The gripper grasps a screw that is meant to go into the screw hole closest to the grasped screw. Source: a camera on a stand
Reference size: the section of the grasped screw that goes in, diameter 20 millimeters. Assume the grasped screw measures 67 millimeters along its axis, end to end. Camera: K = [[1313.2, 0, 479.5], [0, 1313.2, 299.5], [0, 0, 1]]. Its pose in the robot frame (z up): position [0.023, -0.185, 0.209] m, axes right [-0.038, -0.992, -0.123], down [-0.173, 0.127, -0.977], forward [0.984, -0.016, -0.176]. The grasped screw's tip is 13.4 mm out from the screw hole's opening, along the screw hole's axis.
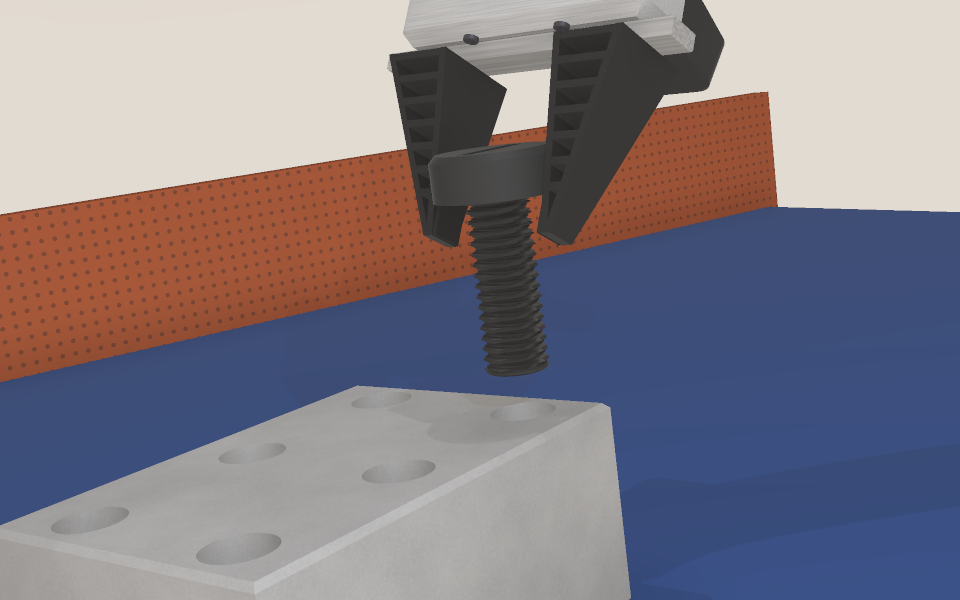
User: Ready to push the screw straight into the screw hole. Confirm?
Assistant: Yes. It's lined up and straight, so push it straight in.

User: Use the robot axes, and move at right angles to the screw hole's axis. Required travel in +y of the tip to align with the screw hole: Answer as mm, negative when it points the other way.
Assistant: 0.0

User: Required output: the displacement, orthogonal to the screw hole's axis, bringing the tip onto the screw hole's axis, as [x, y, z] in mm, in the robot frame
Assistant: [0.0, 0.0, 0.0]

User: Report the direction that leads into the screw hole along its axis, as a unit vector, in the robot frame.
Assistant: [0.00, 0.00, -1.00]

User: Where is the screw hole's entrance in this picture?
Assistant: (522, 411)

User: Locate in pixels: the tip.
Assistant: (517, 368)

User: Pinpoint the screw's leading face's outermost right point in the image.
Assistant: (547, 365)

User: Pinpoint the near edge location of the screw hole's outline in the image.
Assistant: (524, 420)

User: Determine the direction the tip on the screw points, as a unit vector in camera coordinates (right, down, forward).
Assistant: [0.12, 0.98, 0.18]

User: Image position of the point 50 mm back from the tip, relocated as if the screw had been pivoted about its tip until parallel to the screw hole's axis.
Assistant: (497, 206)

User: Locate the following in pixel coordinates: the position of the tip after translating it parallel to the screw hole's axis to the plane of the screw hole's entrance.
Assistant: (522, 411)
